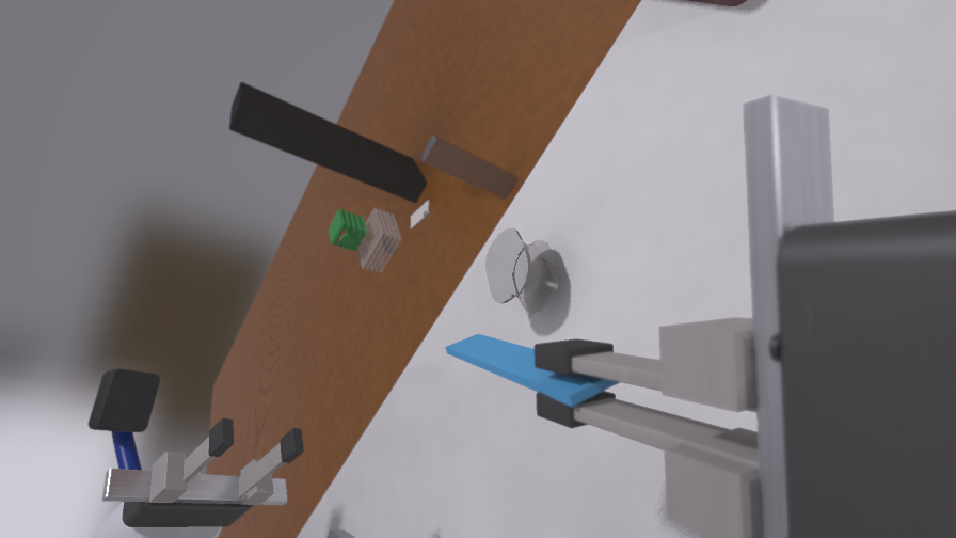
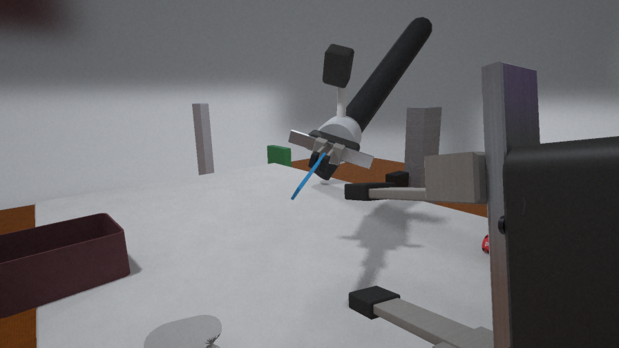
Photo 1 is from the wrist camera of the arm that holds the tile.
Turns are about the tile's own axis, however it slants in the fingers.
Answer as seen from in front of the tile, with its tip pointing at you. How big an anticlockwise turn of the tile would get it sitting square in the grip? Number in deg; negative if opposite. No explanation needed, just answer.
15.6
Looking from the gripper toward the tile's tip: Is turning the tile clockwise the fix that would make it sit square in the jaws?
yes
